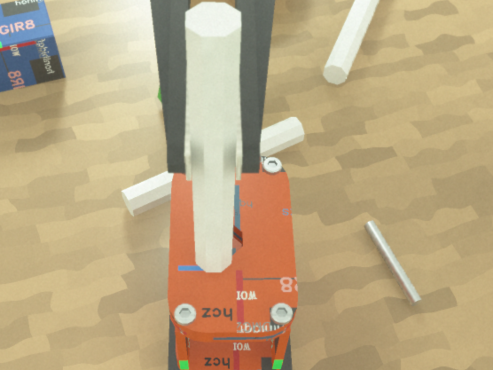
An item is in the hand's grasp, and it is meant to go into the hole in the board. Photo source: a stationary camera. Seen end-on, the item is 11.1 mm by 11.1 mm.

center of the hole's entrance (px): (223, 239)
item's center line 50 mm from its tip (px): (213, 142)
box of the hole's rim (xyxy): [203, 222, 242, 256]
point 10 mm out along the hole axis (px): (223, 222)
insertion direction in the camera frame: [-0.01, 0.49, 0.87]
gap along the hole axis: 0.6 mm
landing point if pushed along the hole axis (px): (213, 258)
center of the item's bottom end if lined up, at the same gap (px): (223, 238)

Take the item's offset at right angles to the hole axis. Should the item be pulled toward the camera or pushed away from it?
pushed

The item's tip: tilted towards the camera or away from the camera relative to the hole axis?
towards

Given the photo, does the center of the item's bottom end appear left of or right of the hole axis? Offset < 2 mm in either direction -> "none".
left
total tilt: 5°
